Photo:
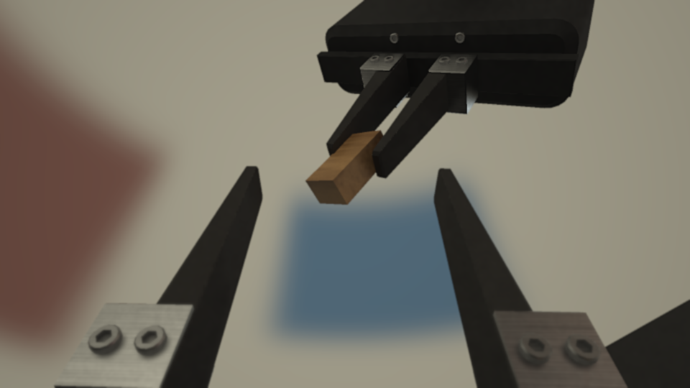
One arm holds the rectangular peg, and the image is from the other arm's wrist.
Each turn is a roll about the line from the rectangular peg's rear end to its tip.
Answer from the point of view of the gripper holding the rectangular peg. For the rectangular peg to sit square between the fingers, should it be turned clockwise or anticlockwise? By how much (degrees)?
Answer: 18.0° anticlockwise
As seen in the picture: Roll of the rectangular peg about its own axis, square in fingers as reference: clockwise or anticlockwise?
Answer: Anticlockwise
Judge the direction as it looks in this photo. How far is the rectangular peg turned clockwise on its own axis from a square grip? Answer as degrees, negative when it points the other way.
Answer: -18.0
